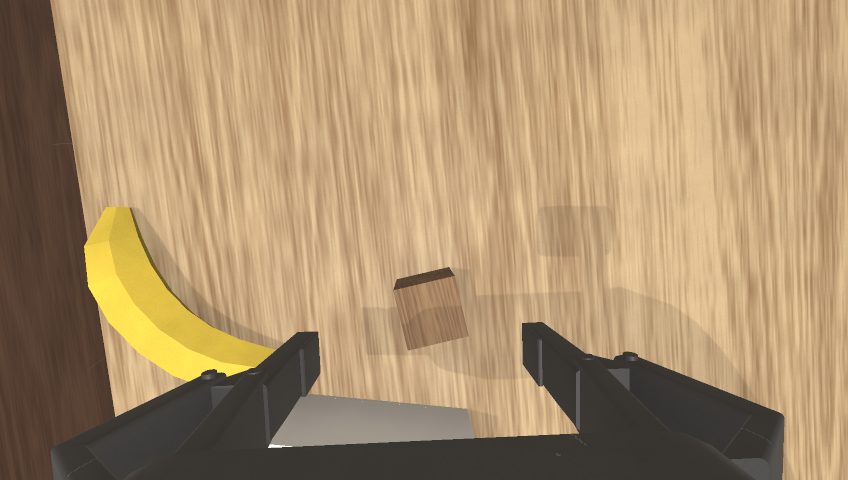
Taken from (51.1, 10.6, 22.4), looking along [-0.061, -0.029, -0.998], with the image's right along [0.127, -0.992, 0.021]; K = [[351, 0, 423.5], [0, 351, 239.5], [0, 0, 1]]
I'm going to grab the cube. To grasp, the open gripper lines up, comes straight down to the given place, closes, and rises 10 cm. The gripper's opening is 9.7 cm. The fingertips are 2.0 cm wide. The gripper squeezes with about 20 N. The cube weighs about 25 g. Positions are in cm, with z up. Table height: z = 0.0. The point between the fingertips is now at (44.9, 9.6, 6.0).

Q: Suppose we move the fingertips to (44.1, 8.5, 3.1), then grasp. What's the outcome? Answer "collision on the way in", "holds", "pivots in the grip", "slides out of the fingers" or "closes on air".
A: holds

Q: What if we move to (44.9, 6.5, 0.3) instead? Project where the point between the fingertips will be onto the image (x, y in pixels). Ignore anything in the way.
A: (468, 320)

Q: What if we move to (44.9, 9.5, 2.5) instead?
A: (423, 325)
